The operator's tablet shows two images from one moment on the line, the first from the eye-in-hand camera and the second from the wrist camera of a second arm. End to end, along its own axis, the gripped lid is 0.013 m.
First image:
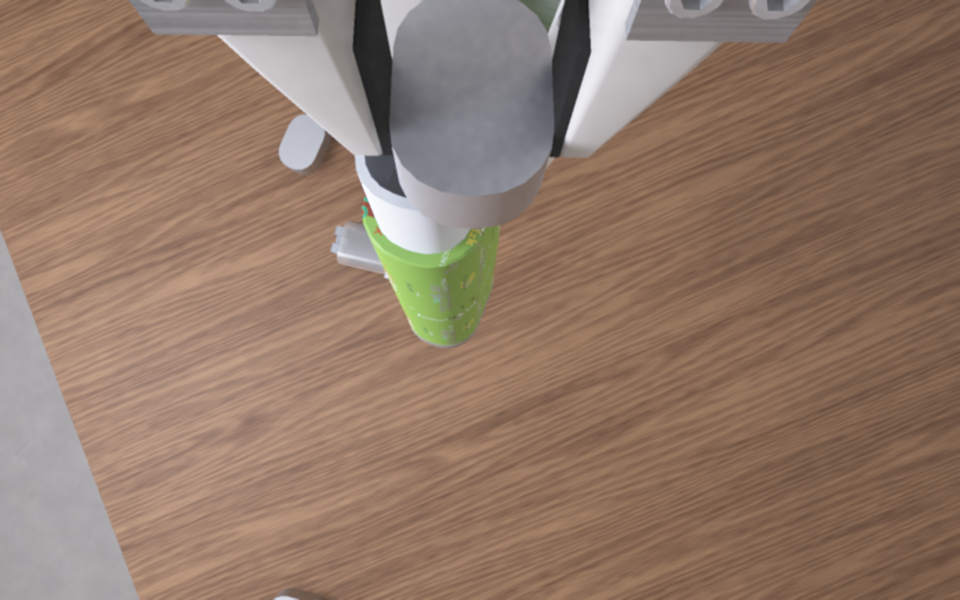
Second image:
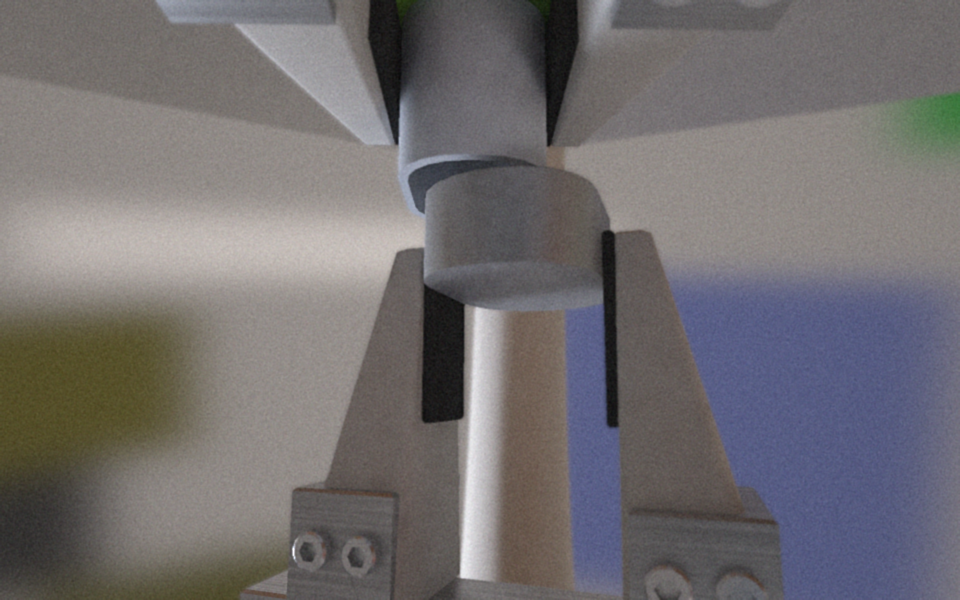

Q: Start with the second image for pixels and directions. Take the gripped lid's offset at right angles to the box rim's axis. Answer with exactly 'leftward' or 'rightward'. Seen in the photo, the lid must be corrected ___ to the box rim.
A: leftward
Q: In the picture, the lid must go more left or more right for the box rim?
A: More left
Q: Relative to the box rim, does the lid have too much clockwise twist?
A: No.
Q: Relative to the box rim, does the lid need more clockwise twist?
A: Yes.
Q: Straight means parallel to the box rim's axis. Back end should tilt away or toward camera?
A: away
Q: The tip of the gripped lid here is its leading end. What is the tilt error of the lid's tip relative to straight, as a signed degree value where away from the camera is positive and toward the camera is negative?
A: +2.1°
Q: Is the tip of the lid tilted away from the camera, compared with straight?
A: Yes
